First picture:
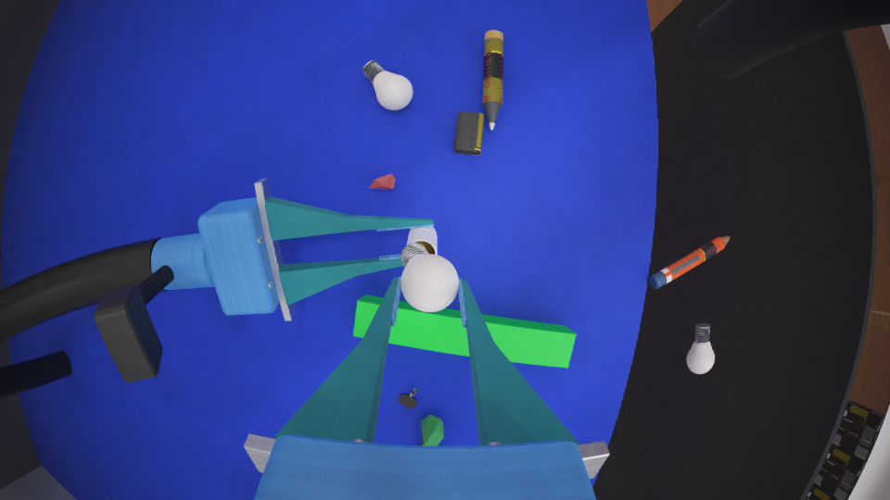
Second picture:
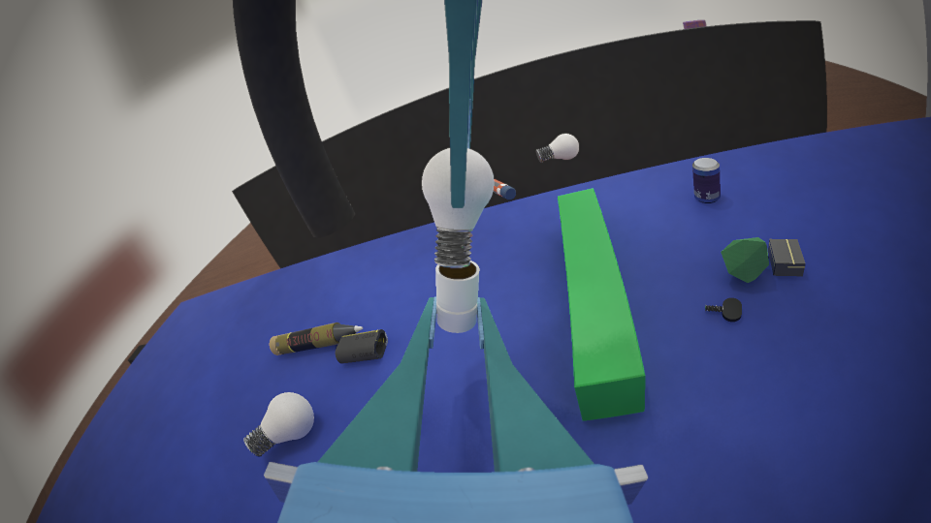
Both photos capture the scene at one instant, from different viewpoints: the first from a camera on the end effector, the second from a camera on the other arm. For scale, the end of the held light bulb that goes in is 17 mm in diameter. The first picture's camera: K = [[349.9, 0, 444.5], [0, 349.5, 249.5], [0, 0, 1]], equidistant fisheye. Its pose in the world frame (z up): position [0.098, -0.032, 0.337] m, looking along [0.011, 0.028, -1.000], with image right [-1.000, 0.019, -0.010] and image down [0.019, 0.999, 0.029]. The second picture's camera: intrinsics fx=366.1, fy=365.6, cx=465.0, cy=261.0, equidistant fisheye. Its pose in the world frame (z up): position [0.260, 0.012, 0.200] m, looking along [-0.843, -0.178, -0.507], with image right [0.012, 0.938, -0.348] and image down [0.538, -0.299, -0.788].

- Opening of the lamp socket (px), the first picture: (421, 253)
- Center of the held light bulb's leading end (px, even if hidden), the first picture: (413, 254)
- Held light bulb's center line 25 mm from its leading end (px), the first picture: (424, 273)
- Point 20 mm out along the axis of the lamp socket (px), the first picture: (420, 267)
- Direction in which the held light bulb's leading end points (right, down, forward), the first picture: [-0.32, -0.42, 0.85]
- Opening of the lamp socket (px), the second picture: (457, 268)
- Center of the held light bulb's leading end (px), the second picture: (452, 263)
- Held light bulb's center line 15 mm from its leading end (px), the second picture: (454, 230)
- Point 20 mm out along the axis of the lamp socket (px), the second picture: (458, 231)
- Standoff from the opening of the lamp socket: 5.8 mm
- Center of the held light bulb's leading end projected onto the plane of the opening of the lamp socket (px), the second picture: (452, 274)
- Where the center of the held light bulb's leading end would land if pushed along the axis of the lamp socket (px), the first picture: (413, 250)
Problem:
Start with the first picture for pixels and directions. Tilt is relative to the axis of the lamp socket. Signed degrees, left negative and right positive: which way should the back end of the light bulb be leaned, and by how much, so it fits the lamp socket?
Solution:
-17°
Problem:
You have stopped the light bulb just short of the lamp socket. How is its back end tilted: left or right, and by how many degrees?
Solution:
Right, 17°
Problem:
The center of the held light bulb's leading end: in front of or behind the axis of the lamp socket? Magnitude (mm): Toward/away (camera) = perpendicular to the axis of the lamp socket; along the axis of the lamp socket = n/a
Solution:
1.8 mm in front
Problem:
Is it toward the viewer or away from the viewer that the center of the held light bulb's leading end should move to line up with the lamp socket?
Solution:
Away
